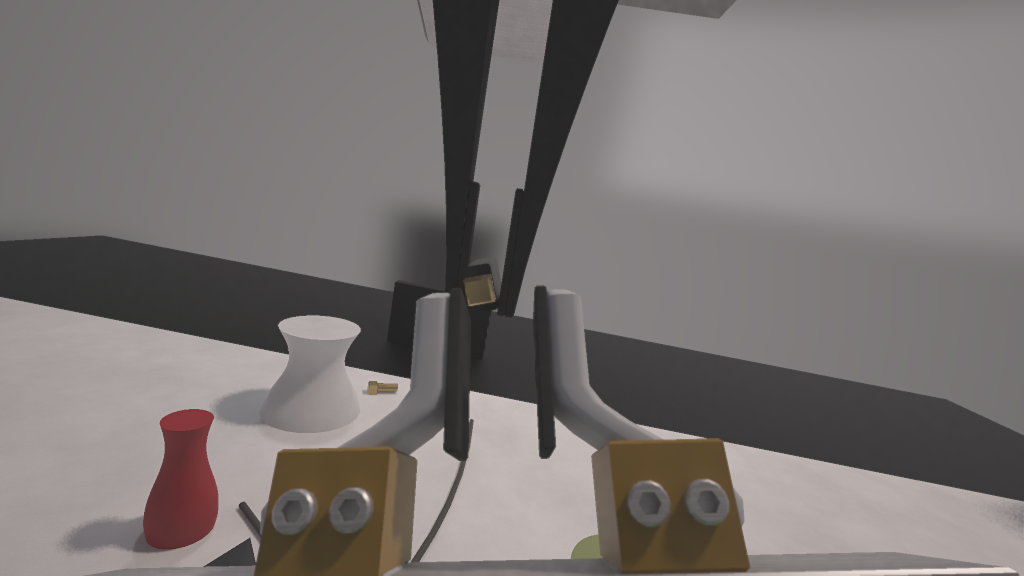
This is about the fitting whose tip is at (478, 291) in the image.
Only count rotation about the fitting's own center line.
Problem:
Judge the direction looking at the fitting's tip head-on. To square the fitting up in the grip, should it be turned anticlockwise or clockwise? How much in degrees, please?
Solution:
Clockwise, 19°

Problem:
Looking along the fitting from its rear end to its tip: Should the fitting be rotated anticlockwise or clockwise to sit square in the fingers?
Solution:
Anticlockwise

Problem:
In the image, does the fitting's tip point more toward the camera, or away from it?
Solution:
Toward

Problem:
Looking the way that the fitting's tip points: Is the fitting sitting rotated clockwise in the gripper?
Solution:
Yes
